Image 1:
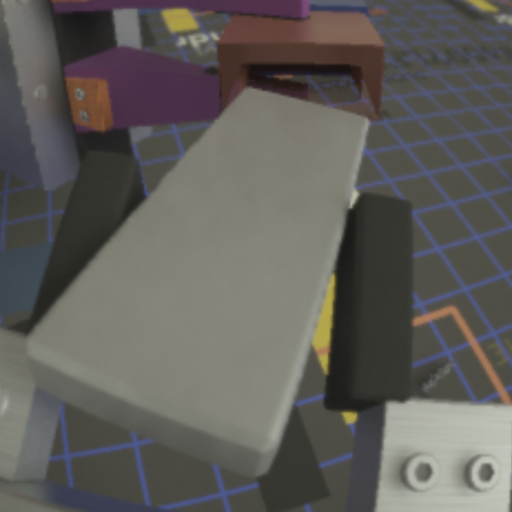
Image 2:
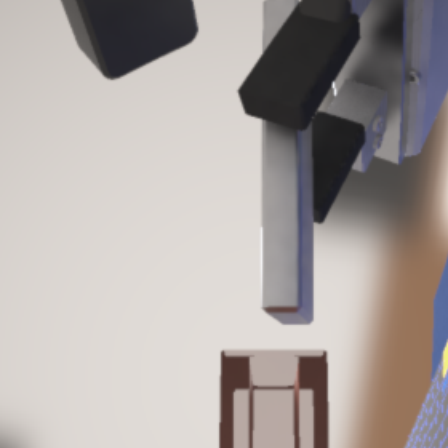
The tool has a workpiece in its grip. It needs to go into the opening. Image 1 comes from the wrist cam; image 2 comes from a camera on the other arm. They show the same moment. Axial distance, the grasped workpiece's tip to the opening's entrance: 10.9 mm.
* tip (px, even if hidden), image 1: (303, 117)
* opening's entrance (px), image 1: (300, 83)
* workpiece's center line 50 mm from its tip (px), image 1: (207, 293)
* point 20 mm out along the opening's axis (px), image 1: (301, 120)
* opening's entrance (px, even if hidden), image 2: (273, 372)
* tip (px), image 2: (289, 319)
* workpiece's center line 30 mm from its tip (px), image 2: (289, 174)
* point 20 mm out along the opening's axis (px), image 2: (273, 275)
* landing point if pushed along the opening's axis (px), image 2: (290, 373)
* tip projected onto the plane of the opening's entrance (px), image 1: (303, 97)

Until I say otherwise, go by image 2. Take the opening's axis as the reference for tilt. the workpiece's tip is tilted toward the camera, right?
no

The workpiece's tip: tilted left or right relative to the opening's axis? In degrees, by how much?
0 degrees

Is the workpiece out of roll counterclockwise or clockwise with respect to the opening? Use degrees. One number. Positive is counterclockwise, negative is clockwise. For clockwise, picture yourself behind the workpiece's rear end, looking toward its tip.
-9

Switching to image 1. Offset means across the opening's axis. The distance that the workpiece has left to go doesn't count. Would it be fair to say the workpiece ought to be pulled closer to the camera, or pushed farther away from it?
pulled

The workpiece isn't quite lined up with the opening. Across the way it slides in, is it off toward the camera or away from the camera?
away
